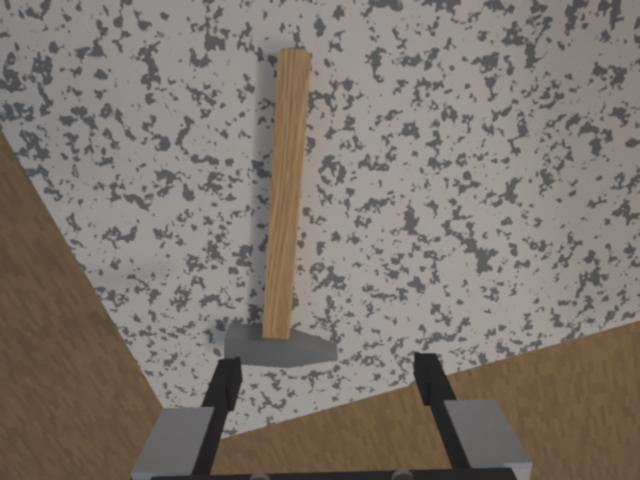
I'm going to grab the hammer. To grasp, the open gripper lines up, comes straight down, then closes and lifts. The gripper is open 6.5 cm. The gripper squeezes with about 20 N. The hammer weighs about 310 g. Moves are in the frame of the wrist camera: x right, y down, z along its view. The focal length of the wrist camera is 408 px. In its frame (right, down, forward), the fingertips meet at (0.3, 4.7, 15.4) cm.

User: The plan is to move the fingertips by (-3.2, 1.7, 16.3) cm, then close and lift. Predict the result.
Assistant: It's held firmly, and lifts cleanly.

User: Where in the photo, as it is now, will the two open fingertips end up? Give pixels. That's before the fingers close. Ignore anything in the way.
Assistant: (241, 323) and (324, 321)

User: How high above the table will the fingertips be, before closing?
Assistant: 1.1 cm

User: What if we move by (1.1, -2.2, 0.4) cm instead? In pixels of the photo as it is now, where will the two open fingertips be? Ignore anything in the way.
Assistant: (272, 306) and (439, 301)

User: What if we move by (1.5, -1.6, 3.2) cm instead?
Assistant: (288, 310) and (430, 306)

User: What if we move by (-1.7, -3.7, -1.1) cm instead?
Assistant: (187, 272) and (372, 267)

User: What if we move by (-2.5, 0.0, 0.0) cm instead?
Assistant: (176, 367) and (347, 362)

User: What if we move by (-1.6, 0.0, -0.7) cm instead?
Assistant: (194, 373) and (374, 368)

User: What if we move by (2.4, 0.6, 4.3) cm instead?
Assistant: (308, 353) and (442, 349)
